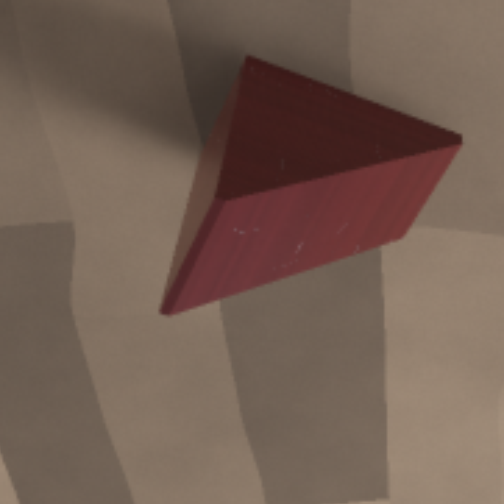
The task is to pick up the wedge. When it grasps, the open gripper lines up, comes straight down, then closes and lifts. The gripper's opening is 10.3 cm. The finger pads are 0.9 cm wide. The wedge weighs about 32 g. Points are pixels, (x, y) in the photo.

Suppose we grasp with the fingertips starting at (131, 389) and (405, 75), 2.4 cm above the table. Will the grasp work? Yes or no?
Yes
